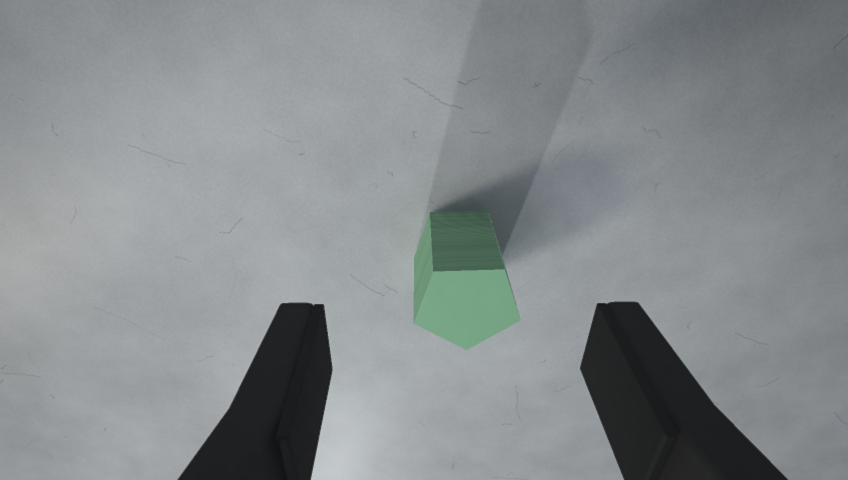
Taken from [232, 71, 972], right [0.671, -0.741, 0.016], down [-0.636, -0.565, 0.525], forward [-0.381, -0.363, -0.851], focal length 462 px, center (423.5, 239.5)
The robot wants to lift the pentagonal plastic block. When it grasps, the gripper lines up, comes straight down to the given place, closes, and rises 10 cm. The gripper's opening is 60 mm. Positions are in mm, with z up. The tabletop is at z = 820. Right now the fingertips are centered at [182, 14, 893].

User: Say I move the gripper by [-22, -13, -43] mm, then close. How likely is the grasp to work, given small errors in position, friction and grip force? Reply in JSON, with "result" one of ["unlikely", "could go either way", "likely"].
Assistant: {"result": "could go either way"}
